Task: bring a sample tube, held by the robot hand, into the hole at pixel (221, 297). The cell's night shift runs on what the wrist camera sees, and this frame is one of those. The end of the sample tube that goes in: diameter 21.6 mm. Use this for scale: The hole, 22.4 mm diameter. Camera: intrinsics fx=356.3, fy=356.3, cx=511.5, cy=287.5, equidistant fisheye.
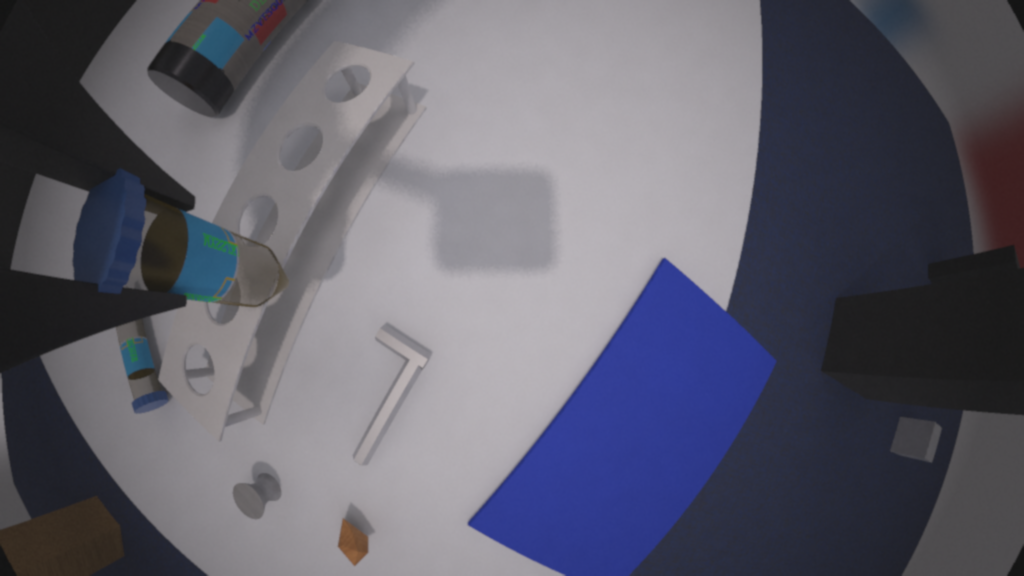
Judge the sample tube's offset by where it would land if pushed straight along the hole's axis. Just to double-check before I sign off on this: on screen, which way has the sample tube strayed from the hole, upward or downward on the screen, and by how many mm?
Upward, 10.4 mm
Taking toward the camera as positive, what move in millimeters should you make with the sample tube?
-33.4 mm
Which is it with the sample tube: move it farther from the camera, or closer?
Move it farther from the camera, 33.4 mm.
